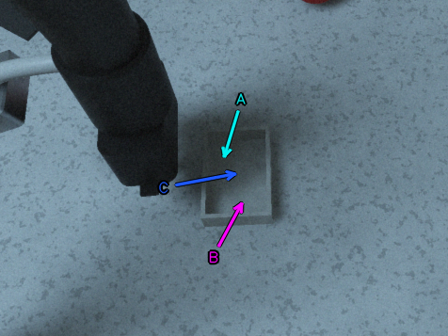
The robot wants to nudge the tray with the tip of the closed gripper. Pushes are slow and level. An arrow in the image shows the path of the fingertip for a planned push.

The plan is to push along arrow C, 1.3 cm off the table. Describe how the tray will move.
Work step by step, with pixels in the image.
The push goes from (176, 184) to (234, 174).
In the image, it goes mostly right.
The center of mass is at (237, 176).
The push's line passes through the center of mass.
Pushing right, through the center of mass, slides it with almost no turn.
Answer: It slides along with almost no turn.
